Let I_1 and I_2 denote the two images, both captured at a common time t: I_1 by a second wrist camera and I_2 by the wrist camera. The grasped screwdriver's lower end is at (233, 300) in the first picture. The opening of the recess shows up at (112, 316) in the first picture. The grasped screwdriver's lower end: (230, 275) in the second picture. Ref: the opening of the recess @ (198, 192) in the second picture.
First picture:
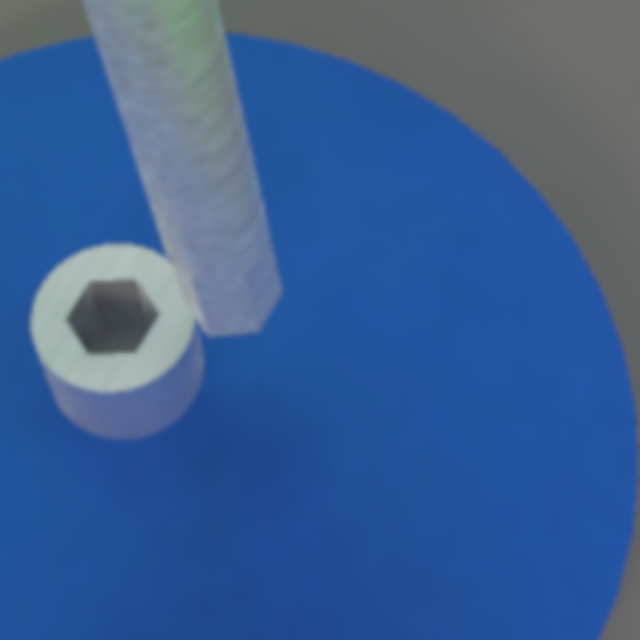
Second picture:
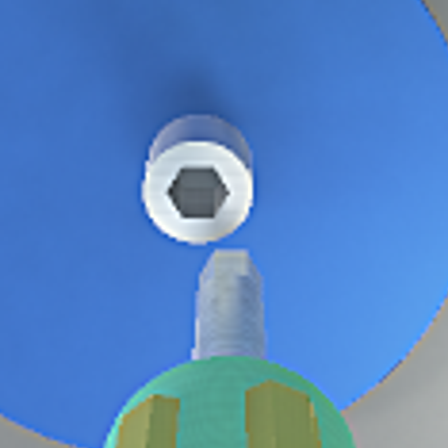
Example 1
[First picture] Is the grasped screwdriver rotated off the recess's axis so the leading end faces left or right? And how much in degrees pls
Right, 4 degrees
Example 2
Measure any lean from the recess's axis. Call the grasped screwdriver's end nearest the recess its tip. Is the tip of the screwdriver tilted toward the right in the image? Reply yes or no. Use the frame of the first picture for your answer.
yes
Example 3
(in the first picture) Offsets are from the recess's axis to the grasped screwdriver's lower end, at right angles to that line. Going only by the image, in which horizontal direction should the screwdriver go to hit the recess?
Leftward
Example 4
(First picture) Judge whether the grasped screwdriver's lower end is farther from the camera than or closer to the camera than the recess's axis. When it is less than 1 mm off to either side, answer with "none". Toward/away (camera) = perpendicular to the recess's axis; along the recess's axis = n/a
Closer
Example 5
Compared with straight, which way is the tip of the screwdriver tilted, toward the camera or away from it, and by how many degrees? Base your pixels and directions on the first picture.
Toward the camera, 4°
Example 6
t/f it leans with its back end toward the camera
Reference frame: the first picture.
false
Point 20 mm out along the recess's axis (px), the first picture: (81, 199)
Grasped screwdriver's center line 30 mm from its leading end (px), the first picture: (172, 79)
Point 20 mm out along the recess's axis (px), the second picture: (193, 258)
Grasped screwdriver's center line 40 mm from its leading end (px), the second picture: (230, 413)
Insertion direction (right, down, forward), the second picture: [0.01, -0.25, 0.97]
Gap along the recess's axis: 4 mm
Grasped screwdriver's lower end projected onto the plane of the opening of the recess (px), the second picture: (230, 261)
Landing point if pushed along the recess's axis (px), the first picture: (236, 322)
